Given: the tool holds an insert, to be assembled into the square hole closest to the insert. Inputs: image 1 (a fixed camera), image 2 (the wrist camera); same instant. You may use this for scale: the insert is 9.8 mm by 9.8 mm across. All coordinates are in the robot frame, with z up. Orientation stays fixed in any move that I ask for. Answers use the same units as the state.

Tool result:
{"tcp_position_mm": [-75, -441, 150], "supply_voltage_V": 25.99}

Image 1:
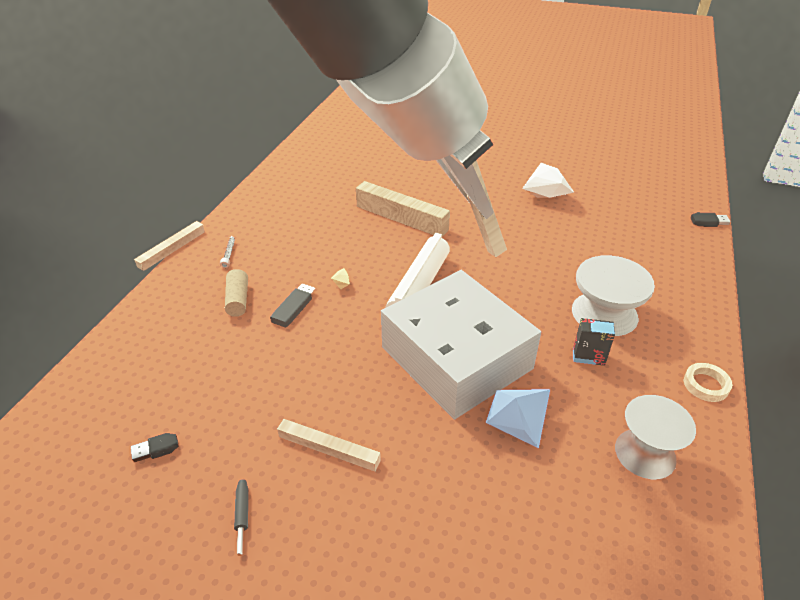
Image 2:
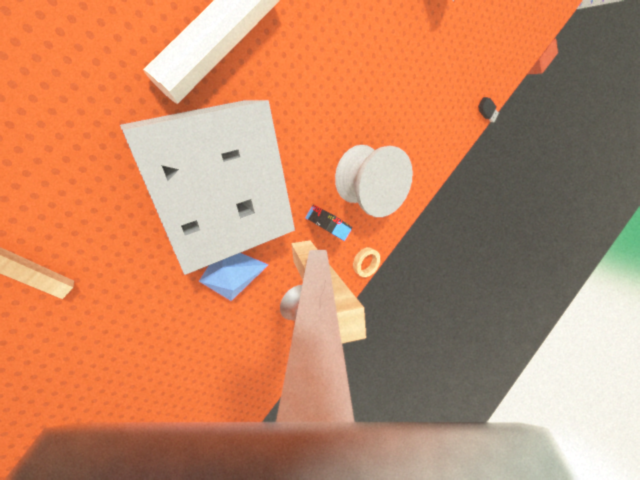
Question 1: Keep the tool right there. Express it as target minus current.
[0, 0, 0]
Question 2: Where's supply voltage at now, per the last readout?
25.99 V
